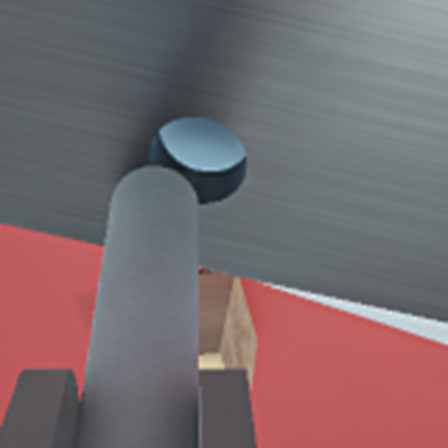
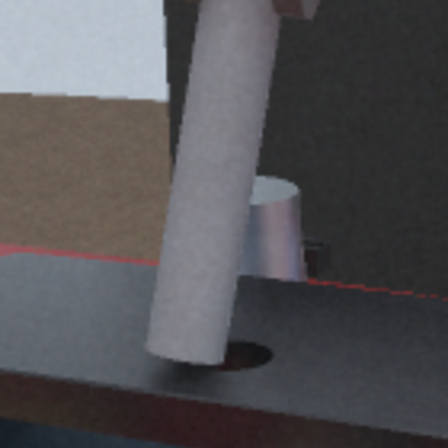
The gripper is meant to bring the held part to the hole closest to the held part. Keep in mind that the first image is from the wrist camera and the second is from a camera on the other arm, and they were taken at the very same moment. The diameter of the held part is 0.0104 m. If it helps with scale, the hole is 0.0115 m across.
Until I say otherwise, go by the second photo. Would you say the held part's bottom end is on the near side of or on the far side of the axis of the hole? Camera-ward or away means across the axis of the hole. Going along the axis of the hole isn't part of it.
near side
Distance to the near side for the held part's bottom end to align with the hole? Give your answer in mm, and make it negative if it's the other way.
-4.3
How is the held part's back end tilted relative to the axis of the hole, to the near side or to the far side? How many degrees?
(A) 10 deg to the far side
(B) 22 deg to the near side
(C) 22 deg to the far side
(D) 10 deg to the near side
A
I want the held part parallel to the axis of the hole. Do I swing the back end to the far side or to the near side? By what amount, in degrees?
near side, 10 deg
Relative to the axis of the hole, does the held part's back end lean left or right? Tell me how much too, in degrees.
right, 11 deg
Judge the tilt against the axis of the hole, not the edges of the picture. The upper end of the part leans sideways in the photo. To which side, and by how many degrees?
Right, 11°
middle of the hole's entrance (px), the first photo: (197, 161)
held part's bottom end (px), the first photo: (154, 208)
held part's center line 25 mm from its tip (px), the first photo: (147, 303)
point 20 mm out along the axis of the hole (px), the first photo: (170, 267)
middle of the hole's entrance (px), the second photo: (230, 355)
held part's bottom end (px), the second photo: (184, 354)
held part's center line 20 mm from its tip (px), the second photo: (209, 204)
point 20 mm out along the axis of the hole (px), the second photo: (227, 211)
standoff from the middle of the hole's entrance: 1.9 mm
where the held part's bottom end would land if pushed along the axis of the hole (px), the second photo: (184, 367)
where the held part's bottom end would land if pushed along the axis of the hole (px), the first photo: (157, 199)
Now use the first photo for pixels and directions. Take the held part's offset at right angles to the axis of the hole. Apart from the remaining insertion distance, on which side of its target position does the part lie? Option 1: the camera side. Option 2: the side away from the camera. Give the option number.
2
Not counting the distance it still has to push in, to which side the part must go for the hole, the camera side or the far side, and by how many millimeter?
To the camera side, 6.7 mm.
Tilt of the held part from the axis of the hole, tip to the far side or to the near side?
far side
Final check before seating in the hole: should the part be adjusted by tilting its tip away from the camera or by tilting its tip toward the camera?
It should be adjusted by tilting its tip 14° toward the camera.
